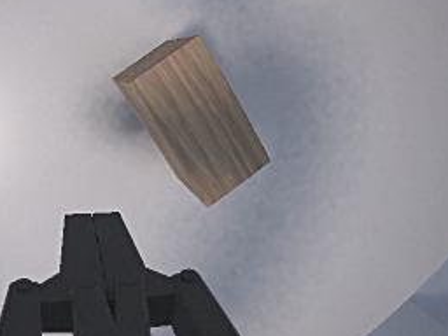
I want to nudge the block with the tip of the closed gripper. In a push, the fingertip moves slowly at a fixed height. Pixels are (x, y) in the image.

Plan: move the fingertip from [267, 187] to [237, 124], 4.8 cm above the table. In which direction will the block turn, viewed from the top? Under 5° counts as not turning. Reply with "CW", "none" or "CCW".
CCW
